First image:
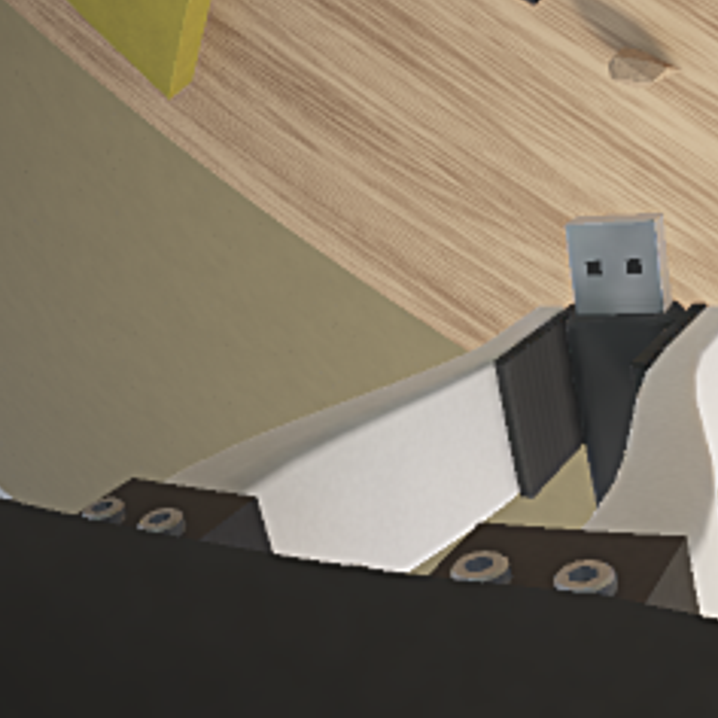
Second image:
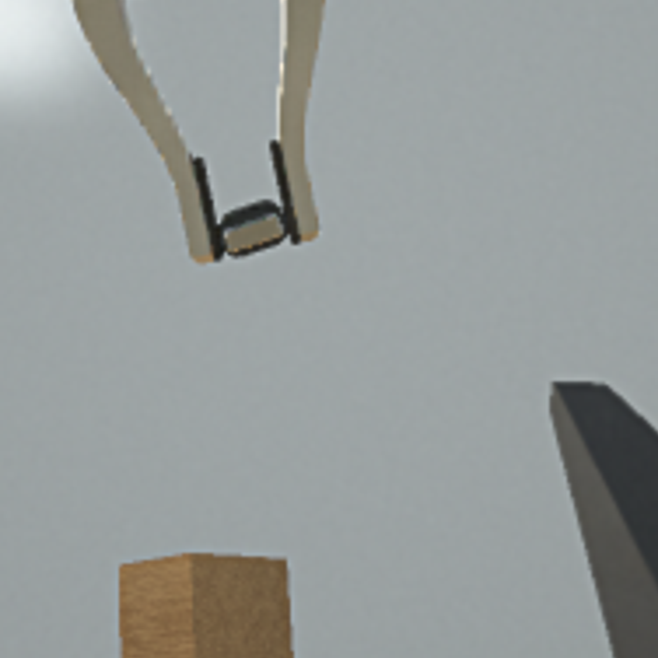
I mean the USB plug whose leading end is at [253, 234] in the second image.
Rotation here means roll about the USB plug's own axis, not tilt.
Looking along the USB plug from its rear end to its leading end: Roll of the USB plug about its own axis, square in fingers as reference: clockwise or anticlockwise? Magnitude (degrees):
7° clockwise
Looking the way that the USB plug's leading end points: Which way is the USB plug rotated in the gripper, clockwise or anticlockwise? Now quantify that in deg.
7° clockwise
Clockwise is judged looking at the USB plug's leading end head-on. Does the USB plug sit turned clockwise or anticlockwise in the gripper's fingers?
anticlockwise
